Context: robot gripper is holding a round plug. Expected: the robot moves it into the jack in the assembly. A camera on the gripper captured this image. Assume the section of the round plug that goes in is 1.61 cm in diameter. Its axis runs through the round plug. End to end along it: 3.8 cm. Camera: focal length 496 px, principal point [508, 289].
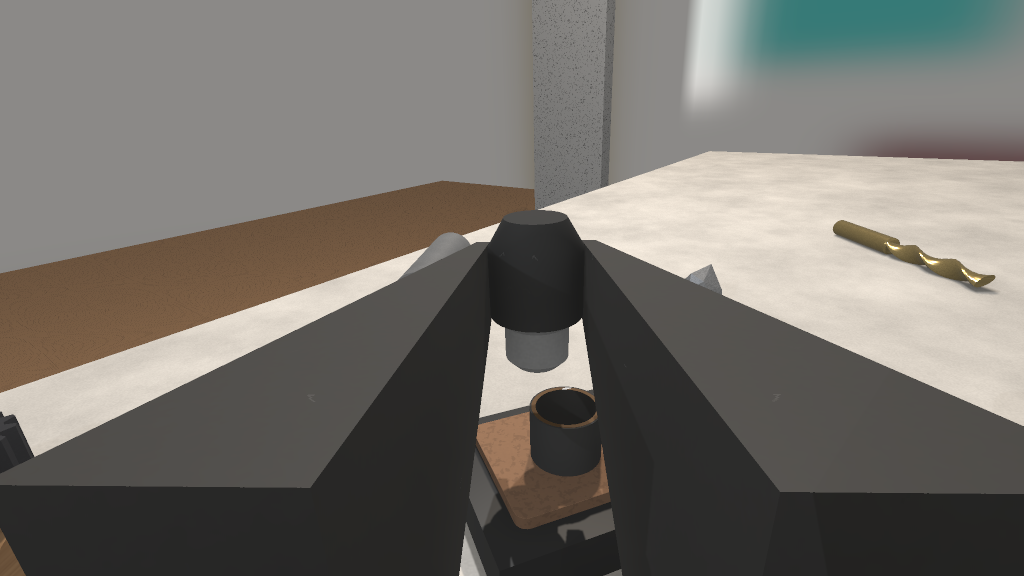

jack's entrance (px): [565, 406]
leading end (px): [537, 361]
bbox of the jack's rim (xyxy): [535, 389, 596, 425]
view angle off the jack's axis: 56°
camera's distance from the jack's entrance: 13.8 cm
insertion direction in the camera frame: [0.03, 0.93, 0.36]
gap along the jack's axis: 14 mm
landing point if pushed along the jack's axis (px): [537, 406]
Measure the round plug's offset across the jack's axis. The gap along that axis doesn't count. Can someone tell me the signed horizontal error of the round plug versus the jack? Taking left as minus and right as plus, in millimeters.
-8 mm
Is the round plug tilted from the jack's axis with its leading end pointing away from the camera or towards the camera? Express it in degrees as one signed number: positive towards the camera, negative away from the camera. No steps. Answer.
0
